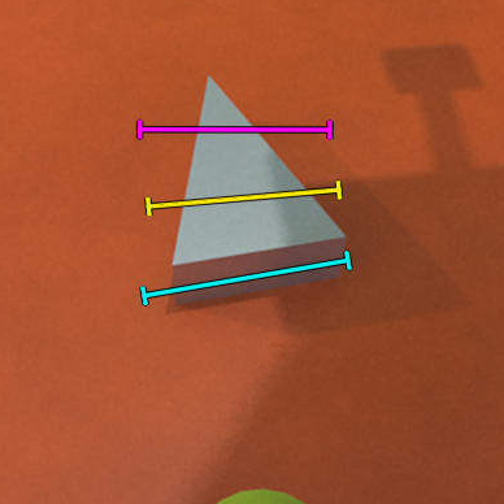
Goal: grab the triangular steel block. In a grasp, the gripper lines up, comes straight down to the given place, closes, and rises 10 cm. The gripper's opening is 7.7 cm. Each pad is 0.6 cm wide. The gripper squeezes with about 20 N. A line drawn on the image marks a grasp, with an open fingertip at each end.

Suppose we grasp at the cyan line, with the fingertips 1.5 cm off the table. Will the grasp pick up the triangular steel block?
No
